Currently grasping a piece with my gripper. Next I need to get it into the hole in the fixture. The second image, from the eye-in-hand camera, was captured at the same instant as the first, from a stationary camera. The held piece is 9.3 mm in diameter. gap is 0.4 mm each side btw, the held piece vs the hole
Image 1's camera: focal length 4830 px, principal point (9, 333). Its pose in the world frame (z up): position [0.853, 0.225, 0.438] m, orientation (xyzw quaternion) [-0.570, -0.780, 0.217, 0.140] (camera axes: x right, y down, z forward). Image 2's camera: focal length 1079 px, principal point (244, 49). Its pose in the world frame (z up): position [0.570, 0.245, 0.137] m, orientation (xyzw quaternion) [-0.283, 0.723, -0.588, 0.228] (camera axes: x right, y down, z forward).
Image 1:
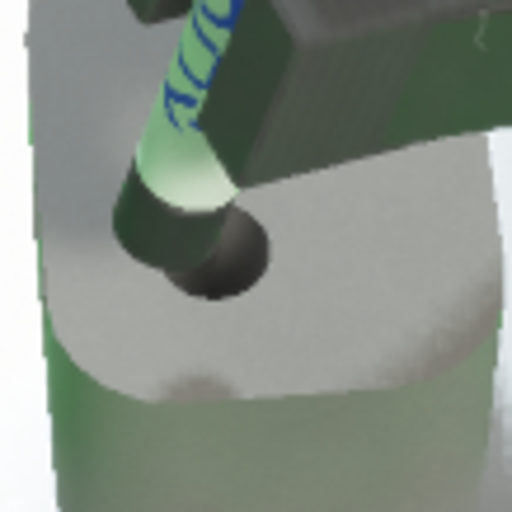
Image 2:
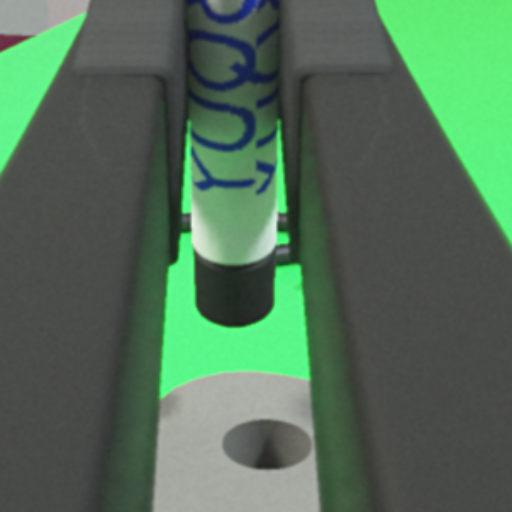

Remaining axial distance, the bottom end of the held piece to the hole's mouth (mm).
13 mm

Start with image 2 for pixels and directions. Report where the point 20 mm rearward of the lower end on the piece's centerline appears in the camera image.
(233, 161)

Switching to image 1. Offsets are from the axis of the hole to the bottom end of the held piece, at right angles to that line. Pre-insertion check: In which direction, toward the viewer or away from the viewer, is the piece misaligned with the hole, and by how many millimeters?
Toward the viewer, 6 mm

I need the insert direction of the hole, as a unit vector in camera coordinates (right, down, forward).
[0.03, 0.50, 0.87]

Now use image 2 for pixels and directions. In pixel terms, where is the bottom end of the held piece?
(234, 306)

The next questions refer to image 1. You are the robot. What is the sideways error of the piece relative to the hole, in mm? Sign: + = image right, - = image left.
-5 mm

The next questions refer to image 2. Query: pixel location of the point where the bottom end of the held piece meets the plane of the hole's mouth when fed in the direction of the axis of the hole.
(234, 410)

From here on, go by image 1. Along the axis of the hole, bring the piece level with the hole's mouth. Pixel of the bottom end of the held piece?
(161, 311)

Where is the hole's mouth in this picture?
(214, 251)

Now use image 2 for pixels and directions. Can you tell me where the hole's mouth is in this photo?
(267, 443)

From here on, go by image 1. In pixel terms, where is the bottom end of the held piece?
(161, 234)

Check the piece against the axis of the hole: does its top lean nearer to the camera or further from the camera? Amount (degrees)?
7 deg further

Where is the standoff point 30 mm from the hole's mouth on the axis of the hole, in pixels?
(216, 66)
